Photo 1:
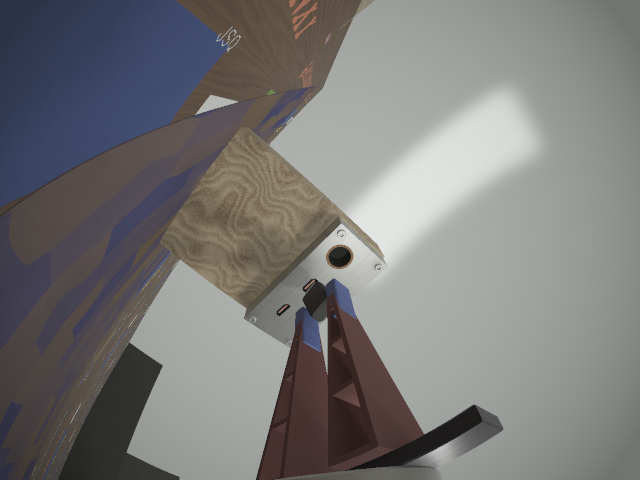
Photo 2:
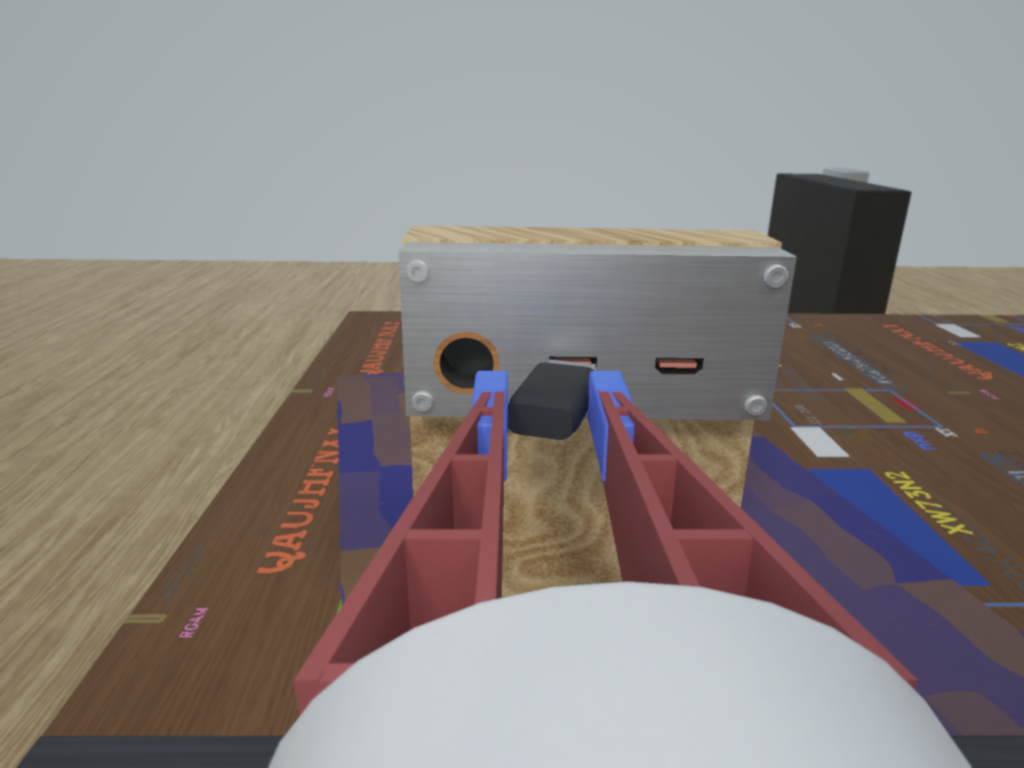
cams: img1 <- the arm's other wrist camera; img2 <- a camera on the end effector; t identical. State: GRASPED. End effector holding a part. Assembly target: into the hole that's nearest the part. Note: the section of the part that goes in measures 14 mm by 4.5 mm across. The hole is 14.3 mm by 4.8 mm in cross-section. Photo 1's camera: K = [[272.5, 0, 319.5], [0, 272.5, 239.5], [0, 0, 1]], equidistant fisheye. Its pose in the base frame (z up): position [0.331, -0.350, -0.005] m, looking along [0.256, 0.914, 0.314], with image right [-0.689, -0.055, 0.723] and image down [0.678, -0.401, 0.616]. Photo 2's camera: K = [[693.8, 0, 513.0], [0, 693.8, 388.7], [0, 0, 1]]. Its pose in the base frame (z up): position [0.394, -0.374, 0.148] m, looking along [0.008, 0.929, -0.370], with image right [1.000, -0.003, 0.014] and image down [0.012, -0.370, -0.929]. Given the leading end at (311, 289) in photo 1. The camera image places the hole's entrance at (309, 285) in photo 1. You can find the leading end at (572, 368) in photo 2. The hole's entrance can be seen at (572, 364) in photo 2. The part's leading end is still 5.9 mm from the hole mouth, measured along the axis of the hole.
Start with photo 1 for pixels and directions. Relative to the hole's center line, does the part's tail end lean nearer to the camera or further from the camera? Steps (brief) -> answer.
Leading end at (311, 289)
30 mm back along its center line: (320, 304)
If it were straight, that would be at (312, 314)
The difference has a component of 8.1 px nearer to the camera
At about 1.17 px/mm, that's 8.1 / 1.17 = 6.9 mm
Its tail end leans asin(6.9 / 30) = 13° that way, so its leading end points further from the camera
Answer: Nearer
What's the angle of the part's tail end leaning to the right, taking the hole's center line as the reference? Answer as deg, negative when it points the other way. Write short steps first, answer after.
Leading end at (311, 289)
30 mm back along its center line: (320, 304)
If it were straight, that would be at (312, 314)
The difference has a component of 8.8 px to the right
At about 1.51 px/mm, that's 8.8 / 1.51 = 5.8 mm
Its tail end leans asin(5.8 / 30) = 11° that way, so its leading end points to the left
Answer: 11
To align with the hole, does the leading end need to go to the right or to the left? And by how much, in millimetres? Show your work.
Leading end at (311, 289), hole at (309, 285)
Gap along the axis ≈ 5.9 mm
Pushed straight in, it lands at (310, 285)
Its miss has a component of 1.3 px to the right
Scale that way ≈ 1.29 px/mm
Offset = 1.3 / 1.29 = 1.0 mm
Answer: Left, 1.0 mm
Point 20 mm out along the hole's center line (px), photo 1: (310, 300)
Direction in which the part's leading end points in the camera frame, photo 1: [-0.24, -0.17, 0.96]
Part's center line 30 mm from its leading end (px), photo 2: (547, 408)
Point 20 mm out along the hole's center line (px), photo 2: (578, 388)
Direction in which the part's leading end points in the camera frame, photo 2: [0.30, -0.37, 0.88]
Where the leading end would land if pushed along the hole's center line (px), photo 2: (571, 362)
